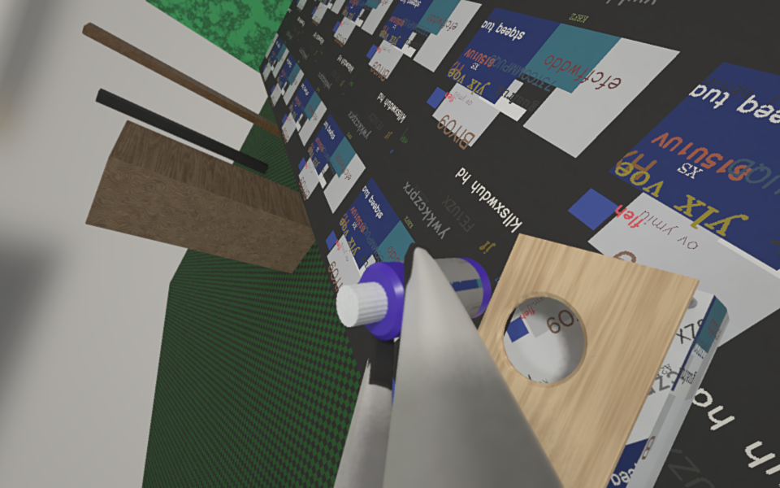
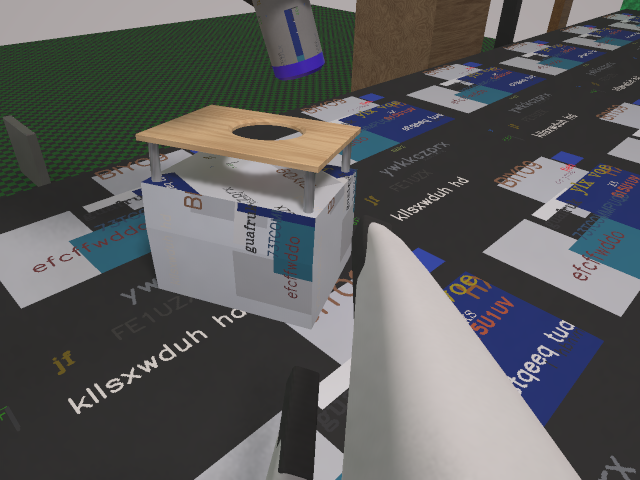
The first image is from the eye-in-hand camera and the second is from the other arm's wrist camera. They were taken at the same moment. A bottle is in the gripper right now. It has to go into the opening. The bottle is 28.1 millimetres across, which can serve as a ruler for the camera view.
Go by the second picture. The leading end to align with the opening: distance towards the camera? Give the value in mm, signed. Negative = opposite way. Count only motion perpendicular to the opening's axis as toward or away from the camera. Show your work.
The second picture: leading end at (300, 72), opening at (267, 128)
The first picture: leading end at (467, 287), opening at (537, 337)
Let g be the gap along the axis, d the offset away from the second picture's camera, and s the offset to the right in the second picture
s ≈ 17.2 mm
In the second picture it looks 30.5 mm out along the axis: 0.96 g + 0.27 d - 0.01 s = 30.5
In the first picture it looks 32.7 mm out along the axis: 0.47 g + 0.87 d + 0.15 s = 32.7
Solving: g = 26.2 mm, d = 20.5 mm
Answer: +20.5
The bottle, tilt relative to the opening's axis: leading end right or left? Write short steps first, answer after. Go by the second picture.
Leading end at (300, 72)
30 mm back along its center line: (284, 14)
If it were straight, that would be at (303, 12)
The difference has a component of 18.4 px left
At about 1.94 px/mm, that's 18.4 / 1.94 = 9.5 mm
Its back end leans asin(9.5 / 30) = 18° that way, so its leading end points right
Answer: right
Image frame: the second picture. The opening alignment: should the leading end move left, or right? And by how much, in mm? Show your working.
Leading end at (300, 72), opening at (267, 128)
Gap along the axis ≈ 26.0 mm
Pushed straight in, it lands at (299, 119)
Its miss has a component of 31.3 px right
Scale that way ≈ 1.82 px/mm
Offset = 31.3 / 1.82 = 17.2 mm
Answer: 17.2 mm left
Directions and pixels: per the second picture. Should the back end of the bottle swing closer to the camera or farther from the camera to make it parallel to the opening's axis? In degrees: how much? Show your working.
If it were straight, the bottle would be seen about 80° from end-on
It's seen about 79° from end-on
Its back end leans 80 - 79 = 1° closer to the camera, so its leading end points farther from the camera
Answer: 1 degree farther
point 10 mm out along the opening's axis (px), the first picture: (525, 333)
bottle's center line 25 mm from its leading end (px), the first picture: (430, 293)
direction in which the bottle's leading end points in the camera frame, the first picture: [0.77, -0.01, 0.64]
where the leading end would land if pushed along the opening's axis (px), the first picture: (499, 298)
